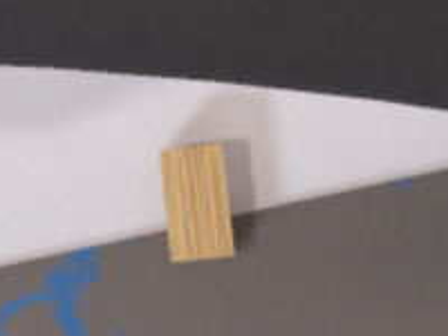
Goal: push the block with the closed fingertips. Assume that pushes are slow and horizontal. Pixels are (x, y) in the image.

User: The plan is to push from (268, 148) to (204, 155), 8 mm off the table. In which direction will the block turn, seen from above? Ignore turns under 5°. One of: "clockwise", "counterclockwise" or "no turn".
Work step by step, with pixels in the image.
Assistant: In the image, it goes mostly left.
The center of mass is at (195, 203).
The push's line passes above the center of mass.
Pushing left, above the center of mass, turns it counterclockwise.
Answer: counterclockwise
